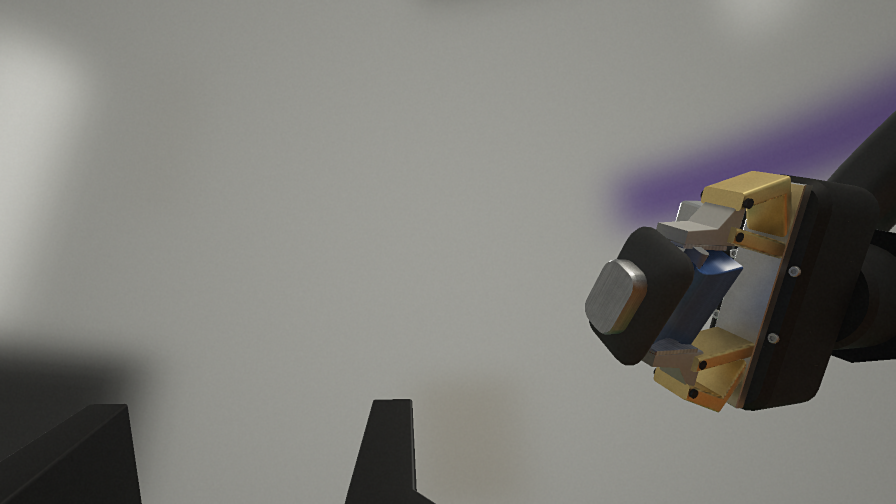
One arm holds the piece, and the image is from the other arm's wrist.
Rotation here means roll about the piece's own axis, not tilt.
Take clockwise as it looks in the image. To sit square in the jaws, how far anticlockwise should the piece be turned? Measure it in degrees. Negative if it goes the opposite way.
19
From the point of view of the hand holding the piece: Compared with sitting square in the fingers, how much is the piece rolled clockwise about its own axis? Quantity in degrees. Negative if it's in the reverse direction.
-19
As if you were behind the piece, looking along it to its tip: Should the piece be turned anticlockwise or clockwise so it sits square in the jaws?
Clockwise
